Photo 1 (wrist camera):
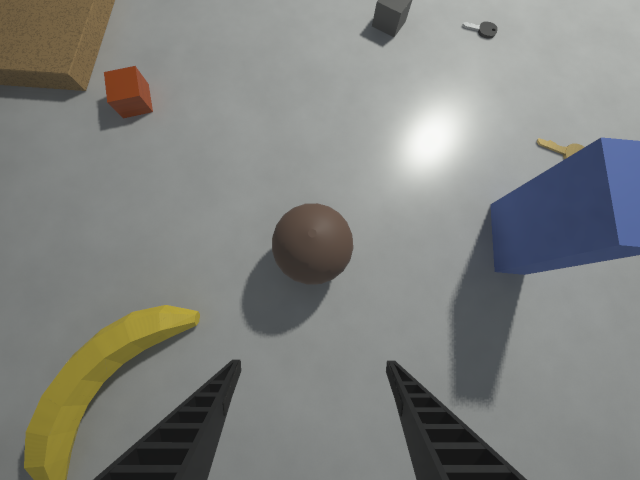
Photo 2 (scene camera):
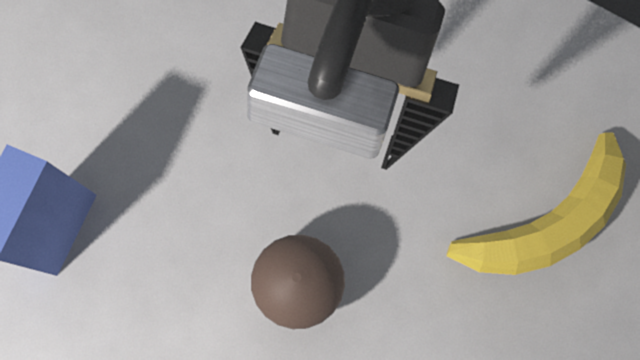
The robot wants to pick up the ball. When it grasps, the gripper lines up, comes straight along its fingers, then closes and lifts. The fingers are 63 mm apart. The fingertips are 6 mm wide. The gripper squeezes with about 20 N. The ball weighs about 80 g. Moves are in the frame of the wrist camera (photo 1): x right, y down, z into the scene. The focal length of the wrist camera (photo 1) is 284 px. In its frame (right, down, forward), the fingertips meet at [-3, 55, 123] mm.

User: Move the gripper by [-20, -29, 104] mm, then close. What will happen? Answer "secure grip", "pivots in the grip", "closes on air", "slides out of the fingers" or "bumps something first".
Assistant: bumps something first

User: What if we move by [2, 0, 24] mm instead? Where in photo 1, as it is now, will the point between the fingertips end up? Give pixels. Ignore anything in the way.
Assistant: [318, 345]

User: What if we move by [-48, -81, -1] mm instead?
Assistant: [202, 178]

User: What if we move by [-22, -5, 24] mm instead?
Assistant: [273, 334]

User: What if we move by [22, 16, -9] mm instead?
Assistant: [368, 416]
